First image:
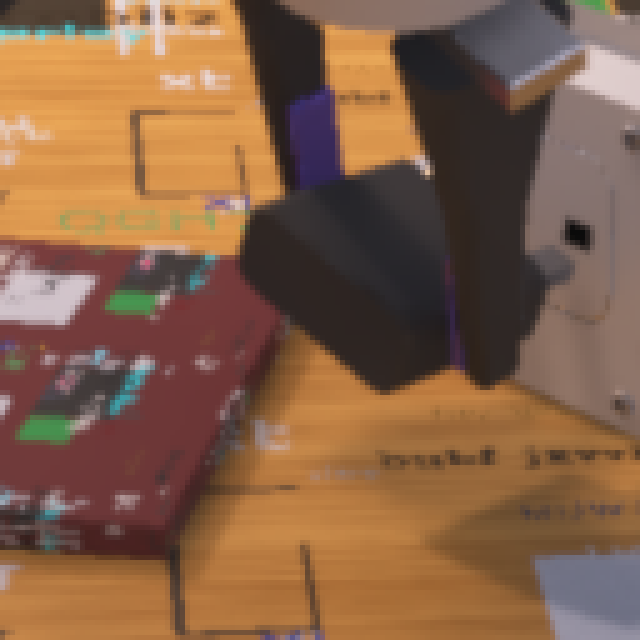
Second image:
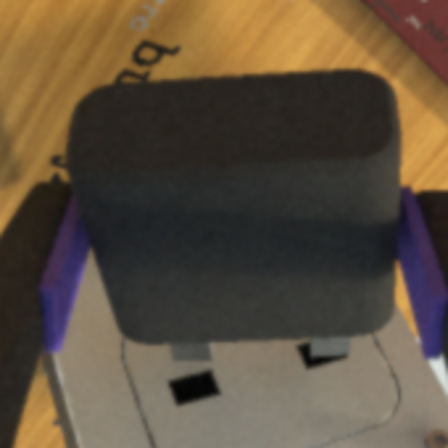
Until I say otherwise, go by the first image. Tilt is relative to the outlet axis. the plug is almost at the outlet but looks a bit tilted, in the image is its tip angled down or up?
its tip is angled up.
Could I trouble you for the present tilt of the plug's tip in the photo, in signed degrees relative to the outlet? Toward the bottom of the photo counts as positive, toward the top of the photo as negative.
-2.9°
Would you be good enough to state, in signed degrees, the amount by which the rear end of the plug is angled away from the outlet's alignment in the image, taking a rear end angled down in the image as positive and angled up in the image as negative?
+2.9°
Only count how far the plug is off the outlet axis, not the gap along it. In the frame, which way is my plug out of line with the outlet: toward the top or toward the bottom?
bottom
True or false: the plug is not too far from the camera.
False
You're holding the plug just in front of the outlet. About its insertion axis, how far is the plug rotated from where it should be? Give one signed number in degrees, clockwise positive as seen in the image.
+20.1°
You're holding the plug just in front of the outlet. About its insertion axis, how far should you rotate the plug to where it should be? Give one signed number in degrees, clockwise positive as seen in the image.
-20.1°
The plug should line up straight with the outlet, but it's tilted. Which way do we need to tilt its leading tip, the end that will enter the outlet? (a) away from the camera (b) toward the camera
b
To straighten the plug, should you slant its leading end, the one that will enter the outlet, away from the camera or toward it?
toward
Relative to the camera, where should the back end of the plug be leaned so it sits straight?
Away from the camera
